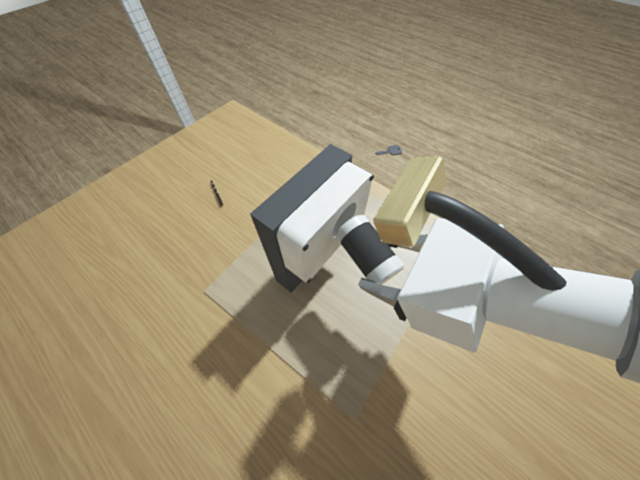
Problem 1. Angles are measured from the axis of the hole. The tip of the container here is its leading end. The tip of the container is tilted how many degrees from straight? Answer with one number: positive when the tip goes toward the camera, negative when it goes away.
-3.3°
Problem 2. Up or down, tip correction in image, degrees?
Down 18.8°
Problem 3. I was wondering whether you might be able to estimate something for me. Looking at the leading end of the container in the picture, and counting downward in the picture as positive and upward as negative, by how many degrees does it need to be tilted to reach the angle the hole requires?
+18.8°
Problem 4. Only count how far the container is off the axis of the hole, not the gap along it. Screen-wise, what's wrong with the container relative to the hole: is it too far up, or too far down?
It's too far down on the screen.
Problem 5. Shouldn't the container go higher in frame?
Yes
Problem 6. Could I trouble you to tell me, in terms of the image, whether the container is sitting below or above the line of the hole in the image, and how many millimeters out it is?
Below, 2.3 mm
